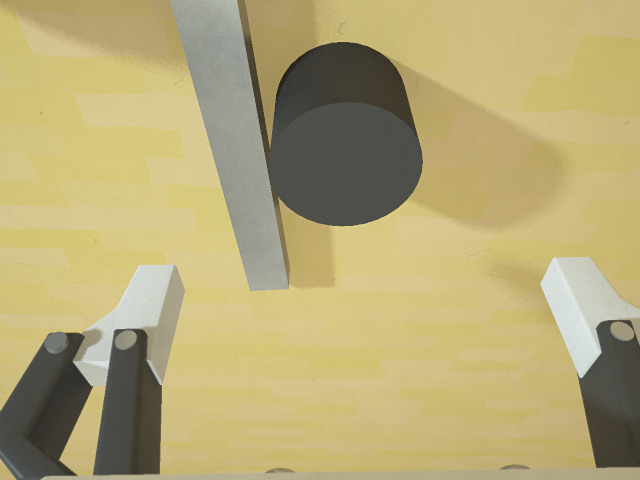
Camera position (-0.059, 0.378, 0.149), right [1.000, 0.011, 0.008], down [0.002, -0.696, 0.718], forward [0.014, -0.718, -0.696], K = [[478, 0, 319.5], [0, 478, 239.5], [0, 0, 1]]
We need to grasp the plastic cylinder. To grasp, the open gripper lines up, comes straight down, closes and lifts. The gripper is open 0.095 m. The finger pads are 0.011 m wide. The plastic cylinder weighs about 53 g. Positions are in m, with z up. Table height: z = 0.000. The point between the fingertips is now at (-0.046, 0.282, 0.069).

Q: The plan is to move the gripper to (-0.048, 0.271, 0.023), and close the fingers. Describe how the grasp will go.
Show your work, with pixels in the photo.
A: Open fingertips: (210, 195) and (485, 189)
Their height above the table: 0.023 m
Way in: clear.
The fingers overlap it by 0.014 m from their tips.
They meet a corner or a slope.
That's too steep for friction to hold.
Answer: It slips out as the fingers close.

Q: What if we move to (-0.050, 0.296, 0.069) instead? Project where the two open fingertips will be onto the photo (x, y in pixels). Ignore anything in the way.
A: (153, 240) and (552, 232)

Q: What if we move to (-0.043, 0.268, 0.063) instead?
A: (204, 293) and (532, 287)

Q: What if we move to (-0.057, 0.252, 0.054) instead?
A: (174, 300) and (464, 295)
